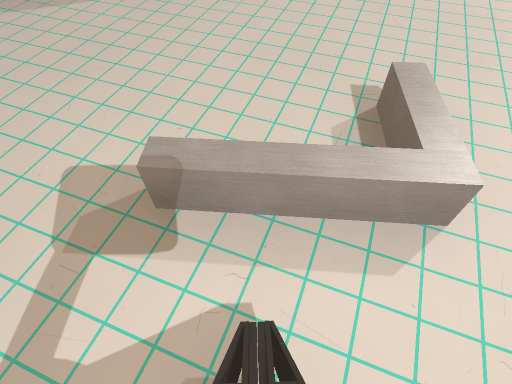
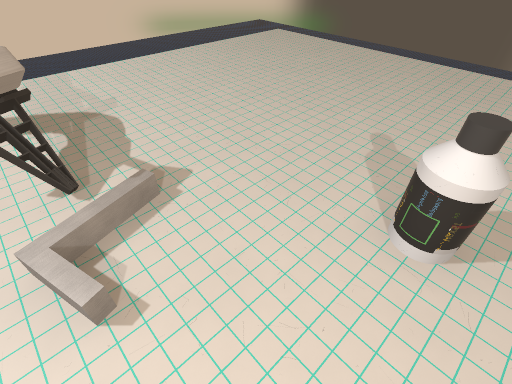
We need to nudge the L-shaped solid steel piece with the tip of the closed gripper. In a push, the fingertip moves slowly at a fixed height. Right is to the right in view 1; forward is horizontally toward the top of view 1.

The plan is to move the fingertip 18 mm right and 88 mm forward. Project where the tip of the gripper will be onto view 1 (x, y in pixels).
[291, 149]

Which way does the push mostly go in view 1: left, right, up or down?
up

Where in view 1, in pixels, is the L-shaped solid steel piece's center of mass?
[342, 160]

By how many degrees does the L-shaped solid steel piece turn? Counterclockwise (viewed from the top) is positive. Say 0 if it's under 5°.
-21

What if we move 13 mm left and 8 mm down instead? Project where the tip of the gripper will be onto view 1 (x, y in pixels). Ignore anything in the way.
[220, 343]

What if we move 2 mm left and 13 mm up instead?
[250, 326]
